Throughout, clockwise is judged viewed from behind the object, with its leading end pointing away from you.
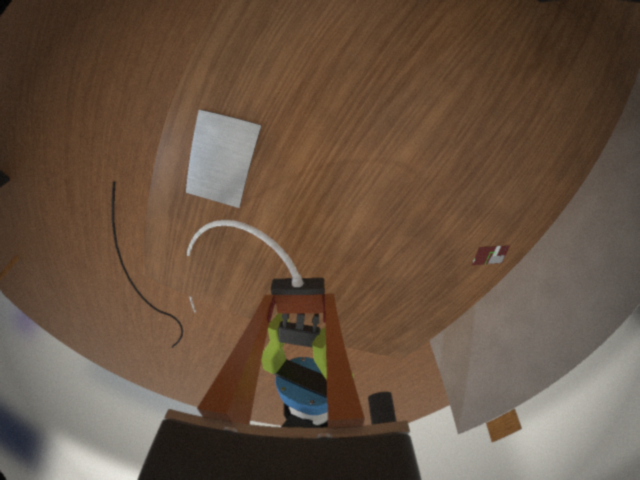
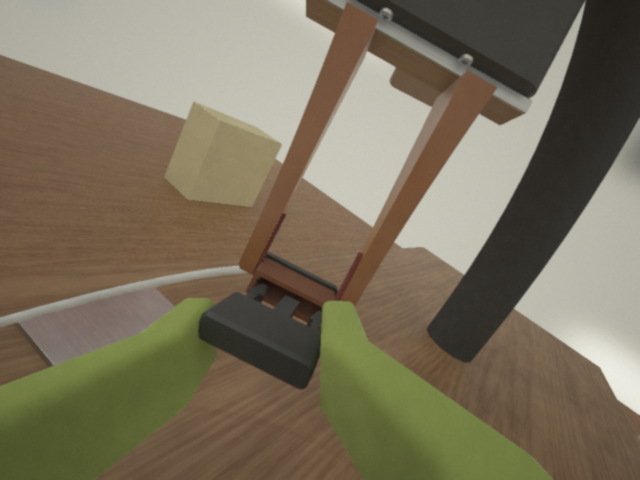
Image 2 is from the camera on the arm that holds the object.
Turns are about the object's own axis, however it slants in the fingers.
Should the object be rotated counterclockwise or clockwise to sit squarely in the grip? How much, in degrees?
Counterclockwise, 22 degrees
